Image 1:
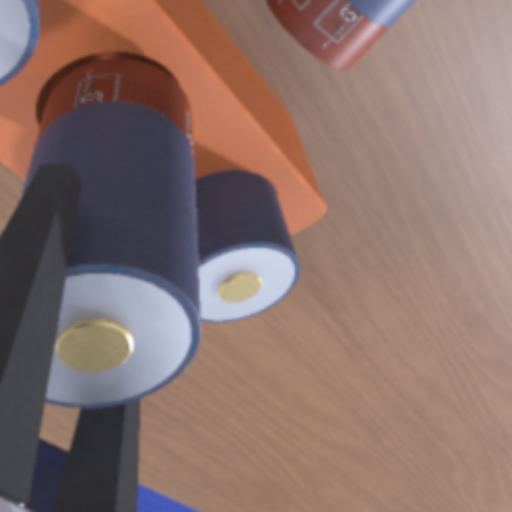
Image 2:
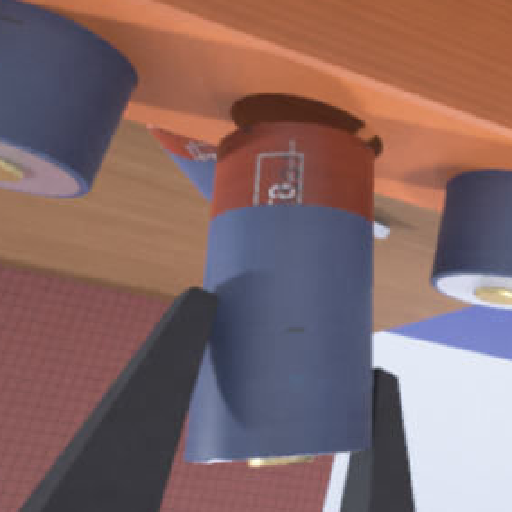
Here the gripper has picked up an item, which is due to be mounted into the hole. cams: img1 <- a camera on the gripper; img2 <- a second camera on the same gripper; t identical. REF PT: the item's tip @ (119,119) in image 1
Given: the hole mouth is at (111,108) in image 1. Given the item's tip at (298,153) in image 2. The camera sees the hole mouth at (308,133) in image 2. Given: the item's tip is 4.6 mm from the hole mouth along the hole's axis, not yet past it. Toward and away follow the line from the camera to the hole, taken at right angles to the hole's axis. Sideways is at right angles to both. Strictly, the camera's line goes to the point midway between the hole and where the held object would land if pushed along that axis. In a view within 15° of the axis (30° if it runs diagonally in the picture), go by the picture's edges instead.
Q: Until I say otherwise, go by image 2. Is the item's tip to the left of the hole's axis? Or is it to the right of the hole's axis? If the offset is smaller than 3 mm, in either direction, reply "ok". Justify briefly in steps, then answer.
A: Tip at (298,153), hole at (308,133)
Gap along the axis ≈ 4.6 mm
Pushed straight in, it lands at (303,134)
Its miss has a component of 3.5 px left
Scale that way ≈ 4.66 px/mm
Offset = 3.5 / 4.66 = 0.8 mm
Answer: ok
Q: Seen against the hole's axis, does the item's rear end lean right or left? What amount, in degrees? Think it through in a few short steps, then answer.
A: Tip at (298,153)
50 mm back along its center line: (285,392)
If it were straight, that would be at (229,389)
The difference has a component of 54.0 px right
At about 5.46 px/mm, that's 54.0 / 5.46 = 9.9 mm
Its rear end leans asin(9.9 / 50) = 11° that way, so its tip points left
Answer: Right, 11°
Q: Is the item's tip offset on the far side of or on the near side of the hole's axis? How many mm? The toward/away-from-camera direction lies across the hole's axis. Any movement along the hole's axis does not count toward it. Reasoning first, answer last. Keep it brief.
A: Image 2: tip at (298,153), hole at (308,133)
Image 1: tip at (119,119), hole at (111,108)
Let g be the gap along the axis, d the offset away from image 2's camera, and s the offset to the right in image 2
s ≈ -0.7 mm
In image 2 it looks 4.8 mm out along the axis: 0.91 g + 0.41 d = 4.8
In image 1 it looks 1.6 mm across the axis (right is positive): 0.81 d - 0.59 s = 1.6
Solving: g = 4.6 mm, d = 1.5 mm
Answer: Far side, 1.5 mm
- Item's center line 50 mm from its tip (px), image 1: (101,288)
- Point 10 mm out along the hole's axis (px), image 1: (114,137)
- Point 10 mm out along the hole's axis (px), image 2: (296,174)
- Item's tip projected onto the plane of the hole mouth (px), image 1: (118,106)
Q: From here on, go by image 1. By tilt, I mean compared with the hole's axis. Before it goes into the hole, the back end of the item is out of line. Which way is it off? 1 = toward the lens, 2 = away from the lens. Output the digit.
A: 1
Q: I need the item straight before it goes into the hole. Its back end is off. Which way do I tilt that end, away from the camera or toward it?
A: Away from the camera.
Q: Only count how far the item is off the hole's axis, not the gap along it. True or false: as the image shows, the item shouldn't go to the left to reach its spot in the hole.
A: False
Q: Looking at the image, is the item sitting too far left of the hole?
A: No
